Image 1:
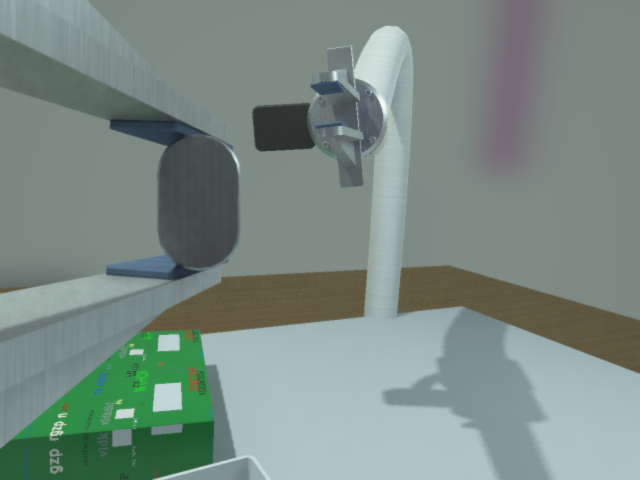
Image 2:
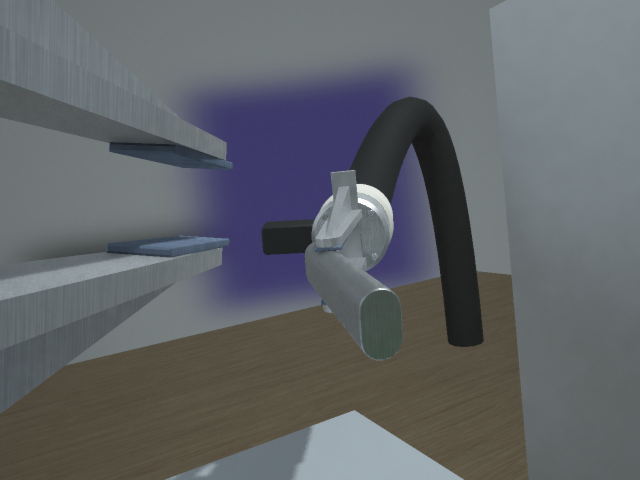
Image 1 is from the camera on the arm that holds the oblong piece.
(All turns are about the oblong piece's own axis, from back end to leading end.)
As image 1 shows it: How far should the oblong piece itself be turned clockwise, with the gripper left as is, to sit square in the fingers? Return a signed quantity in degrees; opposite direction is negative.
+2.0
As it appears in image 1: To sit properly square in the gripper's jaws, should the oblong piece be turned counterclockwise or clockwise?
clockwise
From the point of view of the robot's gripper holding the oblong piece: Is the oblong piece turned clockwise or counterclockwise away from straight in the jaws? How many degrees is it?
counterclockwise, 2.0°
